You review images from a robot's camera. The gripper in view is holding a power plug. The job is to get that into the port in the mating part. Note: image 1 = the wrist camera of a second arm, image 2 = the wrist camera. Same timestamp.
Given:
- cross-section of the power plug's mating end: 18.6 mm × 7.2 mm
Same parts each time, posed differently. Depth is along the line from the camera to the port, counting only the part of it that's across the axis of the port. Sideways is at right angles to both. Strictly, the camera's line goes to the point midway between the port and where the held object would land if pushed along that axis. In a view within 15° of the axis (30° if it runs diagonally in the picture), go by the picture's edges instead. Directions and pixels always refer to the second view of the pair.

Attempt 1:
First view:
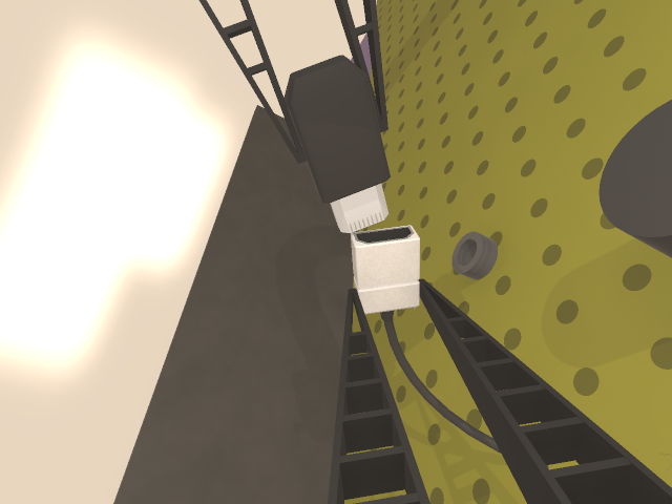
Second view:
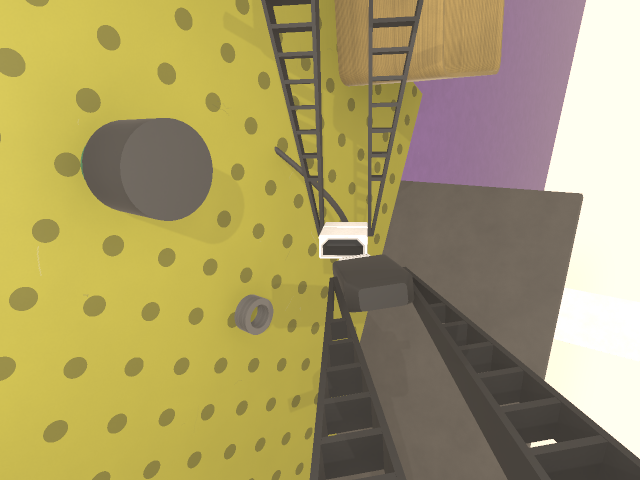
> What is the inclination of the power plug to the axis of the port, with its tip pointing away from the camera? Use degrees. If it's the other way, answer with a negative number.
+9
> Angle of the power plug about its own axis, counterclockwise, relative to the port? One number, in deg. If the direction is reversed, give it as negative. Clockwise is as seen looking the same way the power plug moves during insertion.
+6
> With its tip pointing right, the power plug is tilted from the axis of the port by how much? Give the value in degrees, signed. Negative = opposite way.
-11
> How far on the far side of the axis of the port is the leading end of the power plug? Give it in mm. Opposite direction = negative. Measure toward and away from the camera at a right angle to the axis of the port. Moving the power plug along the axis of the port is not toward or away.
+6
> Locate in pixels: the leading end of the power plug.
(354, 262)
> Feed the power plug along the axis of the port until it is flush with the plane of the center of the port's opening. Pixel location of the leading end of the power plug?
(355, 261)
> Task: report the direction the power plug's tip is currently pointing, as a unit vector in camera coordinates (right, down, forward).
[-0.09, -0.15, 0.98]

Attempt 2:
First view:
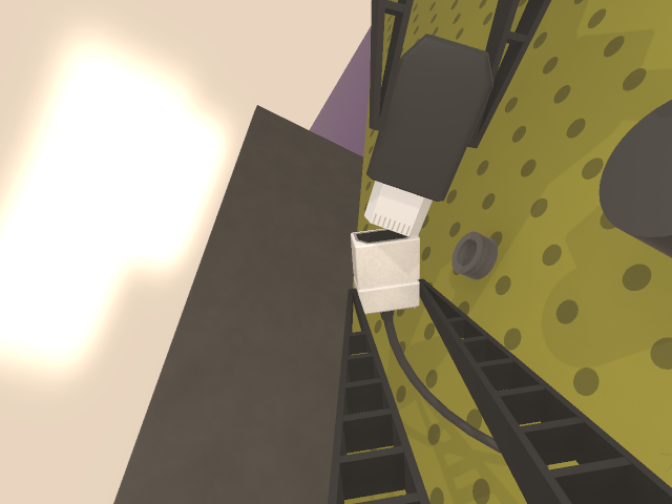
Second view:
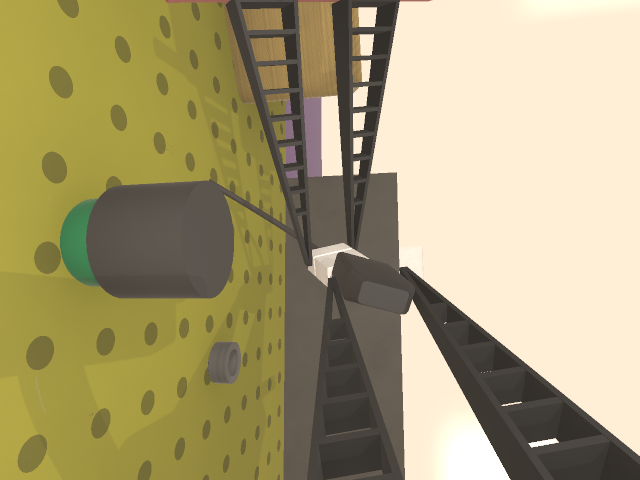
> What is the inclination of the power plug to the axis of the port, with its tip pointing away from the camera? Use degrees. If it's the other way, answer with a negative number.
+18
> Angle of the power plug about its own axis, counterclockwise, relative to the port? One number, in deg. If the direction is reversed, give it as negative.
-23
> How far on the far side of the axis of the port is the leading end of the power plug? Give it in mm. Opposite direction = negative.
-6
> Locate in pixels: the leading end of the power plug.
(354, 262)
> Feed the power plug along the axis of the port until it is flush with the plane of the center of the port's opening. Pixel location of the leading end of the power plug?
(347, 257)
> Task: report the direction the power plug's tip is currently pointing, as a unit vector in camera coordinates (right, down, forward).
[-0.09, -0.15, 0.98]

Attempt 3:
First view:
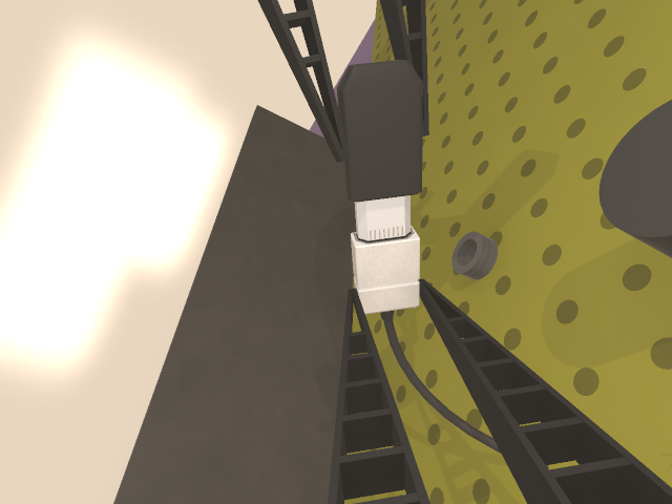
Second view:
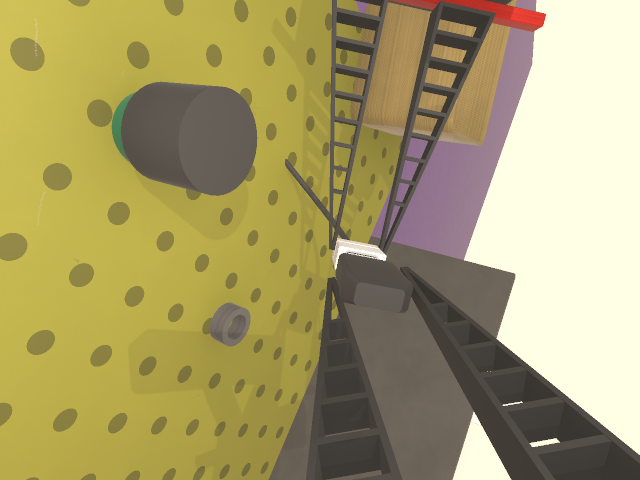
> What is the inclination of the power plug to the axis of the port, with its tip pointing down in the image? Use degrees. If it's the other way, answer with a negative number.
-1
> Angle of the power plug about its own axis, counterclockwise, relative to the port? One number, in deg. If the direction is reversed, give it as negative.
0
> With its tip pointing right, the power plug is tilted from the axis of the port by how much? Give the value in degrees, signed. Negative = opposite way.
0
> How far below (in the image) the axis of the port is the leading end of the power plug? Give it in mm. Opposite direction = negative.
0
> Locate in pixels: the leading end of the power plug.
(360, 262)
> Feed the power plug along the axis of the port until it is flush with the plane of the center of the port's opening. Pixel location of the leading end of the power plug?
(360, 262)
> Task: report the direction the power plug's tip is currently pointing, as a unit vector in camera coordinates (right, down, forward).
[-0.02, -0.16, 0.99]

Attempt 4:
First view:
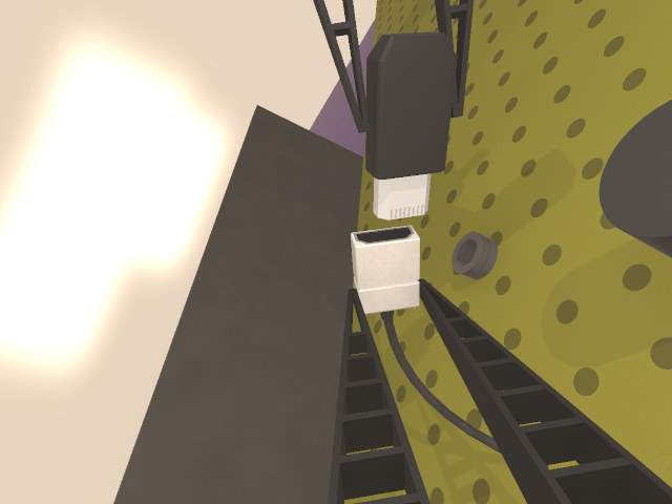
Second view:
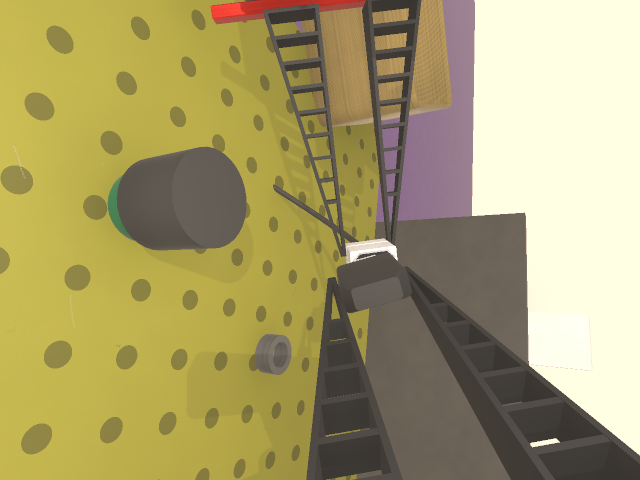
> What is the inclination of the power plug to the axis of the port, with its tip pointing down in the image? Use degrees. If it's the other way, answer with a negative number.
+1
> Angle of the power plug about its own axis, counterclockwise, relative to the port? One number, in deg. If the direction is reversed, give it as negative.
+9
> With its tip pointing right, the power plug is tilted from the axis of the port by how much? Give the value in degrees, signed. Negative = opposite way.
+3
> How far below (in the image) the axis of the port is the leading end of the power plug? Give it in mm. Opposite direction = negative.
+1
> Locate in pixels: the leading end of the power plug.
(363, 265)
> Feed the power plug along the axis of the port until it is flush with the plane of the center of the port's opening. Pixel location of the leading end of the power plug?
(361, 262)
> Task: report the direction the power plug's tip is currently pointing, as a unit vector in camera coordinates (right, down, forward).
[0.02, -0.11, 0.99]
